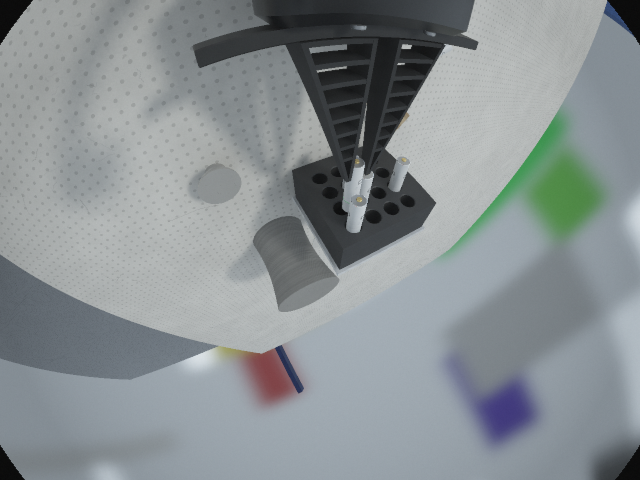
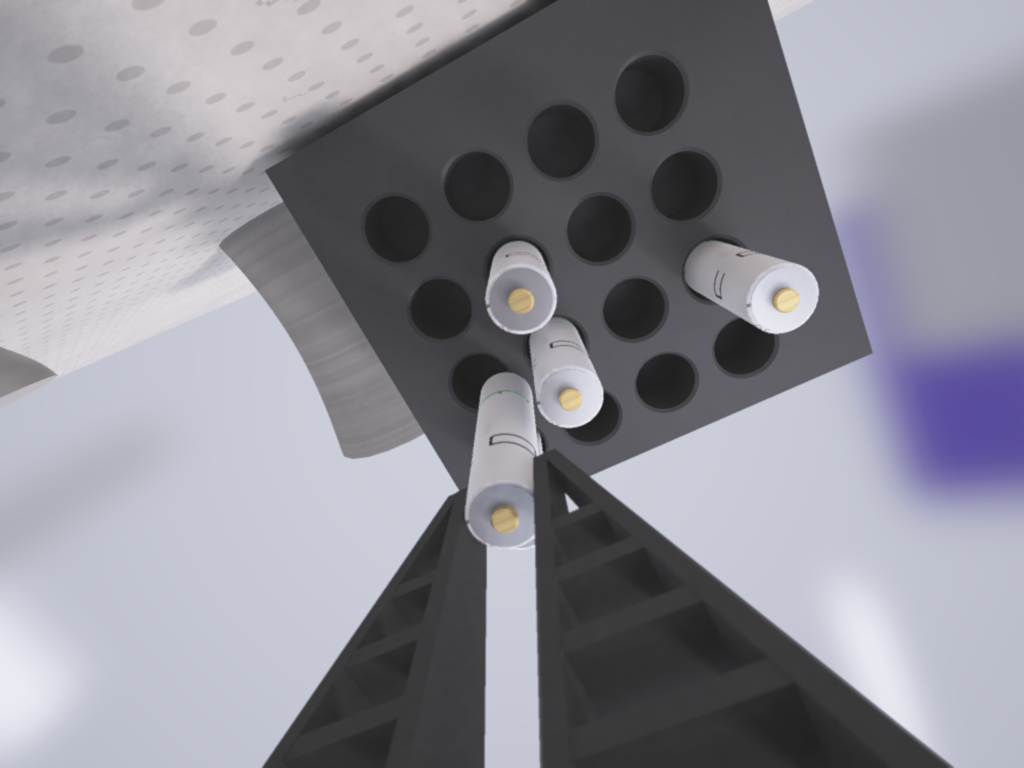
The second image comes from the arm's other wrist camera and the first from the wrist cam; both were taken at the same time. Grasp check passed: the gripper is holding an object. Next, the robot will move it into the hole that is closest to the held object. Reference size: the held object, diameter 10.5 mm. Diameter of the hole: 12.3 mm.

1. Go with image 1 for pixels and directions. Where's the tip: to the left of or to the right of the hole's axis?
right
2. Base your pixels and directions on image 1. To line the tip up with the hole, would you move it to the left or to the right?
left
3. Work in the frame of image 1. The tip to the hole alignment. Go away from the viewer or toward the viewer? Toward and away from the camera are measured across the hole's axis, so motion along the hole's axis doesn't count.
away
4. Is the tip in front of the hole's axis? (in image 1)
yes
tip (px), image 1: [349, 207]
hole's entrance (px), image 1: [341, 207]
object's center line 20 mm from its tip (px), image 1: [352, 188]
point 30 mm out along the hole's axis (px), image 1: [344, 179]
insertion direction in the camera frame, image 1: [0.01, 0.47, 0.88]
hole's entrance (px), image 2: [480, 383]
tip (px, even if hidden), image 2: [506, 396]
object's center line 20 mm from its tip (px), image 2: [505, 438]
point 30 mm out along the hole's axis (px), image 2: [471, 447]
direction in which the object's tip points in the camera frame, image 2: [0.00, -0.34, 0.94]
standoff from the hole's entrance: 3 mm
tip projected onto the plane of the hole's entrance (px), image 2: [506, 390]
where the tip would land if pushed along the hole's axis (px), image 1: [348, 209]
